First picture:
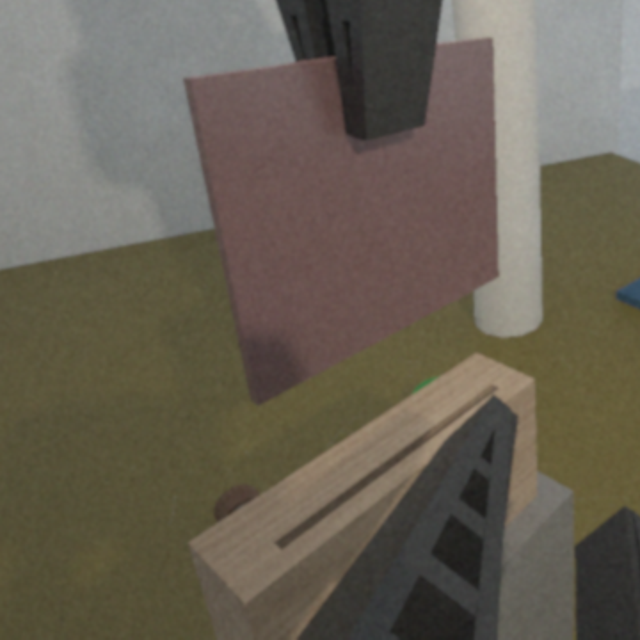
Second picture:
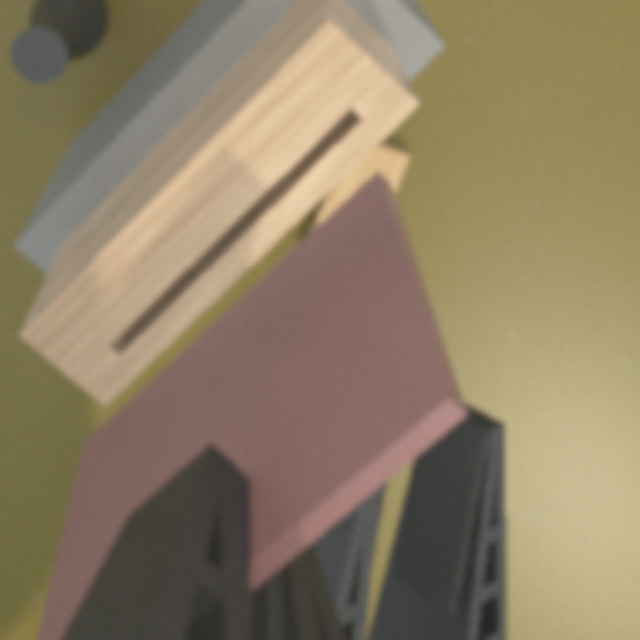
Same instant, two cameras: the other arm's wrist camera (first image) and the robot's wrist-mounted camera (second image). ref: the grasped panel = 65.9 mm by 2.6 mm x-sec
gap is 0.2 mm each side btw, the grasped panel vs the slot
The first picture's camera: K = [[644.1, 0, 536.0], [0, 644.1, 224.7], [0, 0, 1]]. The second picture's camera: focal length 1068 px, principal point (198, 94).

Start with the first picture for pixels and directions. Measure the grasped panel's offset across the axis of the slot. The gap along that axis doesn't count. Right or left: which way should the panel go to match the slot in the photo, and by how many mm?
Left, 1 mm
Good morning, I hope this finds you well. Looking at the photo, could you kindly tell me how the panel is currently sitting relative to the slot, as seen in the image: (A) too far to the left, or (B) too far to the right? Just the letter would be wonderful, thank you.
B
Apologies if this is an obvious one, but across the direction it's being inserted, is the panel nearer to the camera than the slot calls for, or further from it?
further
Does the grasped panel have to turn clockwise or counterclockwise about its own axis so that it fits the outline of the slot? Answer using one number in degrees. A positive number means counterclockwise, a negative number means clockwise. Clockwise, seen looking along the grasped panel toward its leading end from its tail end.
1
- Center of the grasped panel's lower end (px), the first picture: (394, 329)
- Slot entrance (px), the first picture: (403, 453)
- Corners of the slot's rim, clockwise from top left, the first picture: (273, 542), (491, 383), (499, 387), (281, 550)
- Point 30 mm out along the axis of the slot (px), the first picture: (390, 346)
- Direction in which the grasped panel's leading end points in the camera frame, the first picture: [0.00, 0.92, 0.39]
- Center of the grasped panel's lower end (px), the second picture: (230, 316)
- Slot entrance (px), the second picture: (230, 237)
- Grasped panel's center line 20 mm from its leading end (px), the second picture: (227, 388)
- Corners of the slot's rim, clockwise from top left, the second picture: (108, 346), (351, 108), (363, 119), (120, 355)
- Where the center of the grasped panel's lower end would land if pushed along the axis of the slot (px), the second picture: (237, 230)
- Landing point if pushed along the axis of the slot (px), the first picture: (409, 449)
